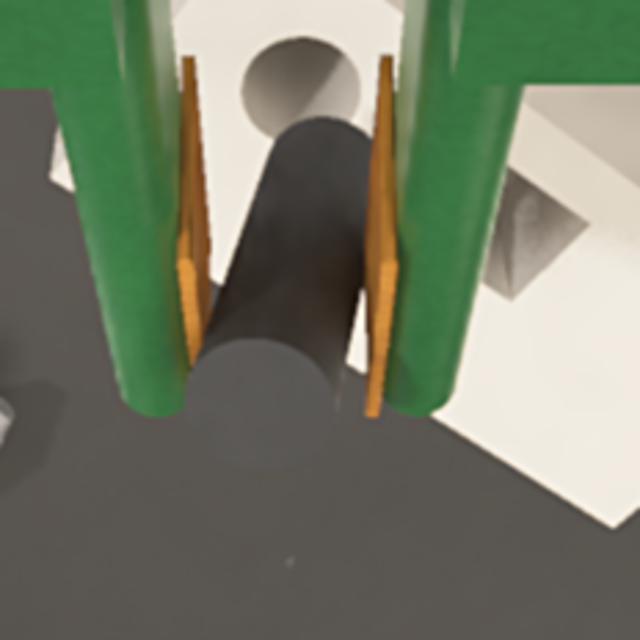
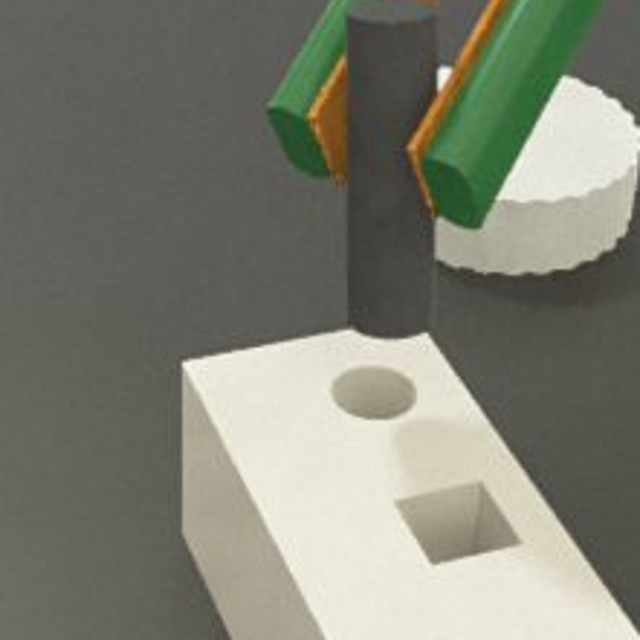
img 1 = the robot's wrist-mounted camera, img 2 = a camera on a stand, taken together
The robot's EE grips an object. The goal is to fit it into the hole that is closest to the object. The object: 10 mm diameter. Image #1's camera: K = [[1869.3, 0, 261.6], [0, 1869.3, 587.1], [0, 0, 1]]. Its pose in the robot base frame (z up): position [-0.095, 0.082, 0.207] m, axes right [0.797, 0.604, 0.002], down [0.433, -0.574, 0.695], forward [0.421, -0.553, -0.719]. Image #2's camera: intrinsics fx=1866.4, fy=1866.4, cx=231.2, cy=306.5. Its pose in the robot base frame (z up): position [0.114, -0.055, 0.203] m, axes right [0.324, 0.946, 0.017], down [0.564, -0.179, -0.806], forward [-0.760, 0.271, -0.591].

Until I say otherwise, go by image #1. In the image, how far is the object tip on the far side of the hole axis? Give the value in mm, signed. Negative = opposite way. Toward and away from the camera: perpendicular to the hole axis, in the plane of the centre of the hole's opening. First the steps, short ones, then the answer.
Image #1: tip at (325, 174), hole at (301, 92)
Image #2: tip at (390, 320), hole at (374, 392)
Let g be the gap along the axis, d the offset away from image #1's camera, and s the offset to the right in image #1
s ≈ 1.8 mm
In image #1 it looks 6.6 mm out along the axis: 0.49 g + 0.87 d - 0.01 s = 6.6
In image #2 it looks 8.4 mm out along the axis: 0.78 g - 0.57 d - 0.26 s = 8.4
Solving: g = 12.0 mm, d = 0.9 mm
Answer: 0.9
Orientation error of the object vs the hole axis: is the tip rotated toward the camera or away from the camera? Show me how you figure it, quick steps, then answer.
If it were straight, the object would be seen about 32° from end-on
It's seen about 25° from end-on
Its tail end leans 32 - 25 = 7° toward the camera, so its tip points away from the camera
Answer: Away
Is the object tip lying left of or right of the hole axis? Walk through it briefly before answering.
Tip at (325, 174), hole at (301, 92)
Gap along the axis ≈ 11.9 mm
Pushed straight in, it lands at (322, 100)
Its miss has a component of 20.6 px right
Scale that way ≈ 11.69 px/mm
Offset = 20.6 / 11.69 = 1.8 mm
Answer: Right
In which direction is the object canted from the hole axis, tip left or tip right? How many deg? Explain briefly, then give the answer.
Tip at (325, 174)
30 mm back along its center line: (273, 355)
If it were straight, that would be at (336, 406)
The difference has a component of 60.6 px left
At about 14.5 px/mm, that's 60.6 / 14.5 = 4.2 mm
Its tail end leans asin(4.2 / 30) = 8° that way, so its tip points right
Answer: 8° right
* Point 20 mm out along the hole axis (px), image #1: (305, 222)
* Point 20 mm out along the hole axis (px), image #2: (385, 254)
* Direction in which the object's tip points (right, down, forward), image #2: [0.03, 0.90, 0.43]
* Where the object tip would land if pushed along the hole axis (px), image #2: (384, 401)
